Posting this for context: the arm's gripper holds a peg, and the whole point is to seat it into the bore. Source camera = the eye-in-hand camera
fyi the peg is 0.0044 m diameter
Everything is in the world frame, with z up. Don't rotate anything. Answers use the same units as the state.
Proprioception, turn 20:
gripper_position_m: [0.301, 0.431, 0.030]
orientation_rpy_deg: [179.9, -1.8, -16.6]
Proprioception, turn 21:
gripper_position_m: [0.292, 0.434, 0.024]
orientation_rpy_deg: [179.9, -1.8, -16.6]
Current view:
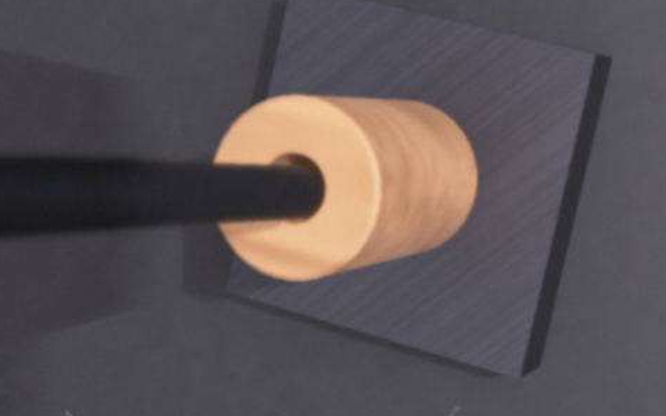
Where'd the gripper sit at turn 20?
[0.301, 0.431, 0.030]
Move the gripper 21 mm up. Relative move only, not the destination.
[0.000, 0.000, 0.021]
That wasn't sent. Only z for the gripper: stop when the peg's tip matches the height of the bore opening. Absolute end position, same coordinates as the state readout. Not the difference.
[0.292, 0.434, 0.016]
